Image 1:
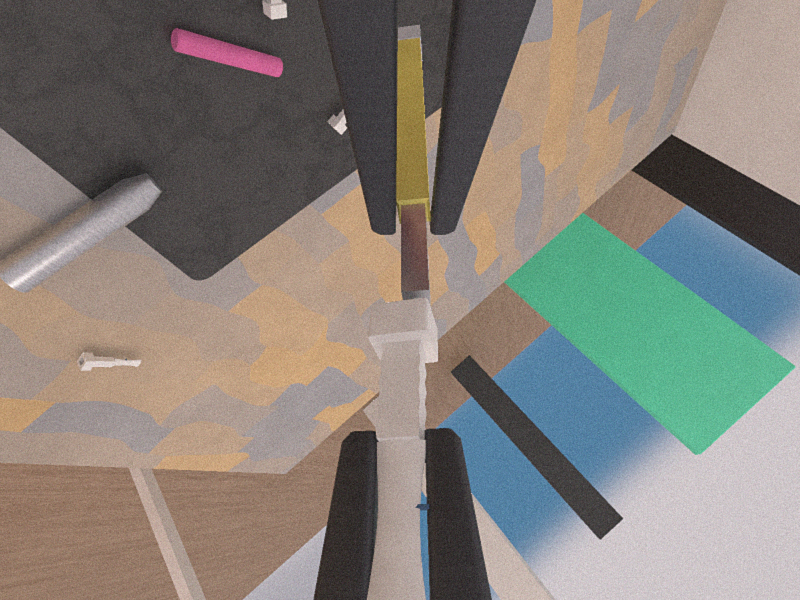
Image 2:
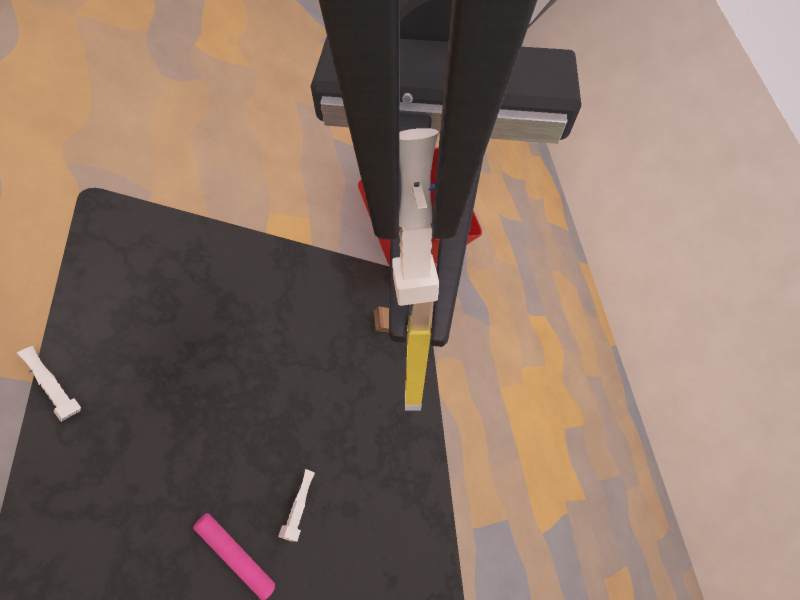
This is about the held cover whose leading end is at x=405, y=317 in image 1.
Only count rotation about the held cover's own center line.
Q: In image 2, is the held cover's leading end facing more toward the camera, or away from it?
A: away
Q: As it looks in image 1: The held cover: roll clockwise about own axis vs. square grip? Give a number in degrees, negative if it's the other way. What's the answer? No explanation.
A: -8
